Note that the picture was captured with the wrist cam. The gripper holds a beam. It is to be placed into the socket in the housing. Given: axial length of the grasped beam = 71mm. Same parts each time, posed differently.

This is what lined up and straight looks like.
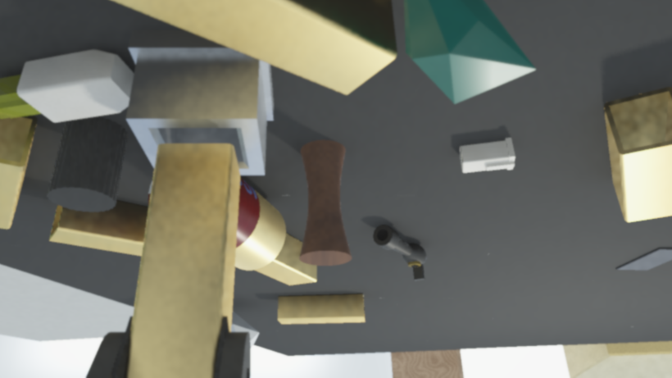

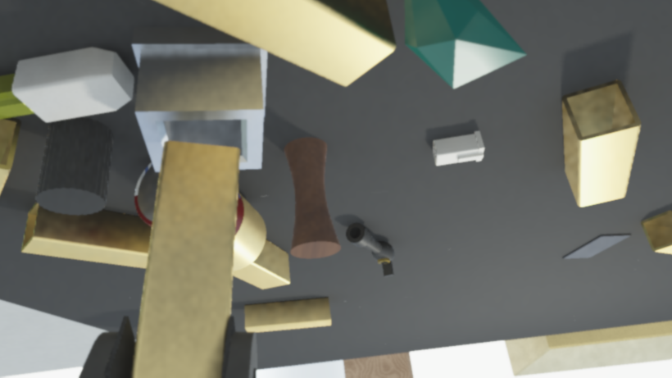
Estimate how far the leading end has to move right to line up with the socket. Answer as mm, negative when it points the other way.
1
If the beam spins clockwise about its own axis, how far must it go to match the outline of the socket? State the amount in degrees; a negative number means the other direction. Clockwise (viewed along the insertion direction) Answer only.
-8
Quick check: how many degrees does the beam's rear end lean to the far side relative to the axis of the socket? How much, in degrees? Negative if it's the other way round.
2
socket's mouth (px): [205, 143]
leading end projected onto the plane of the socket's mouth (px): [201, 139]

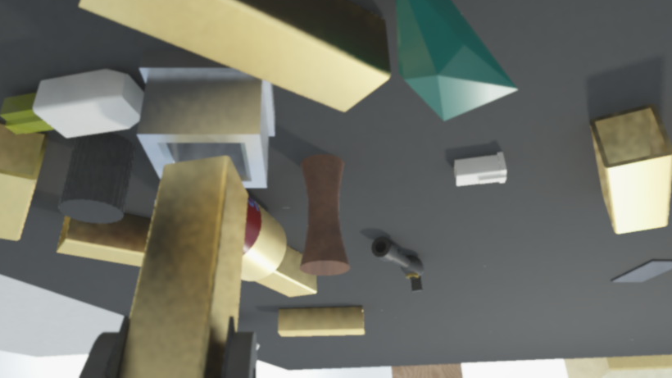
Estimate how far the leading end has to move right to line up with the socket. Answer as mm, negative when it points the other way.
0
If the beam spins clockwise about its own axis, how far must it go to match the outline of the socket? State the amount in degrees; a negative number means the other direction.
12
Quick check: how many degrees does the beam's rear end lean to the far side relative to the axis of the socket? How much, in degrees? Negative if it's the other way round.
-12
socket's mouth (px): [207, 163]
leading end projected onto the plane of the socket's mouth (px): [208, 167]

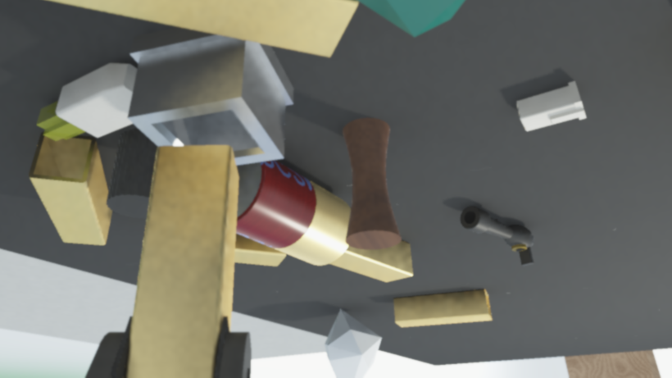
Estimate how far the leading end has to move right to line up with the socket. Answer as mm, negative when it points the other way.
2
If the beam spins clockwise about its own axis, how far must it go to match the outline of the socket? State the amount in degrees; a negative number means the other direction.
-17
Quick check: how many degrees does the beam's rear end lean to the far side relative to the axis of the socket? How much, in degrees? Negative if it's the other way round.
-1
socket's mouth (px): [210, 139]
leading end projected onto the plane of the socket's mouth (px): [202, 140]
